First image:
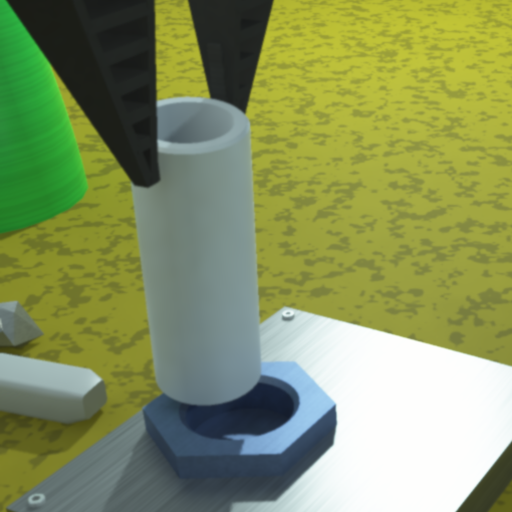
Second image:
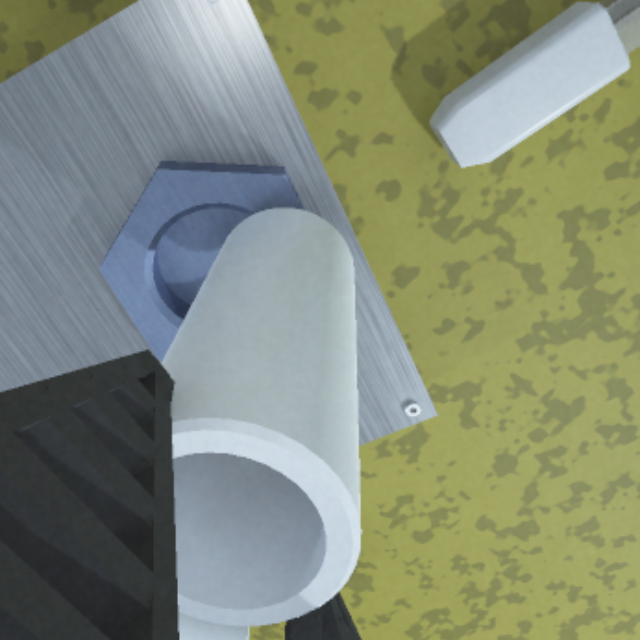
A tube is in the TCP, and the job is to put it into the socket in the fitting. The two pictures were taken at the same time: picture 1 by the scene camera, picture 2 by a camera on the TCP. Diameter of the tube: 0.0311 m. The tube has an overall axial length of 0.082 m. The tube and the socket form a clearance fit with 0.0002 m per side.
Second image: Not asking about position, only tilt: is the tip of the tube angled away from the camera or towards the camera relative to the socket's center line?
Away
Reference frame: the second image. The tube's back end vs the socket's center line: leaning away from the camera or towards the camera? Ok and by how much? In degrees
Towards, 2 deg
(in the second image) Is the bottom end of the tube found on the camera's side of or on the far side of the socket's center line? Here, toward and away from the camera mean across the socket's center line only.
Camera's side
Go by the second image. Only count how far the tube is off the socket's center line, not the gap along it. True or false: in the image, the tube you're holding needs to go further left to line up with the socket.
True
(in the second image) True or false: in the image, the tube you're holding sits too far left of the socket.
False
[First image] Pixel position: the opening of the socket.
x=239, y=405
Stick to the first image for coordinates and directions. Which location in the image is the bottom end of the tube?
x=209, y=370
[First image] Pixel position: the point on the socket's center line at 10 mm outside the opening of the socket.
x=236, y=376
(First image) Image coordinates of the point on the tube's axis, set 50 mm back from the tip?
x=196, y=229
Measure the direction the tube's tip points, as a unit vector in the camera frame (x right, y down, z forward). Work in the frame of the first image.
[-0.09, 0.80, 0.59]
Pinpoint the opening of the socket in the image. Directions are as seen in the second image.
x=218, y=274
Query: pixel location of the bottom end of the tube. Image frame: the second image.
x=284, y=274
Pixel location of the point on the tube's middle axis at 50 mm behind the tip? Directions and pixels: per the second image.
x=258, y=389
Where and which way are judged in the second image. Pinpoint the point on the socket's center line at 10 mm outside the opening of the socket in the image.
x=216, y=292
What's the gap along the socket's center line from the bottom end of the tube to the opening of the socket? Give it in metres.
0.0049 m
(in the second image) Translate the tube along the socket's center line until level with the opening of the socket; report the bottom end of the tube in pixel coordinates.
x=283, y=265
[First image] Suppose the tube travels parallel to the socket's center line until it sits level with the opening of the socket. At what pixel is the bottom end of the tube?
x=210, y=384
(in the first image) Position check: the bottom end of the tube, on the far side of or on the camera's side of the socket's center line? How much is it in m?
Far side, 0.0135 m
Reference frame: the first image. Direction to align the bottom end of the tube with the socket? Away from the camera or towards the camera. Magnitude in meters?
Towards, 0.0135 m
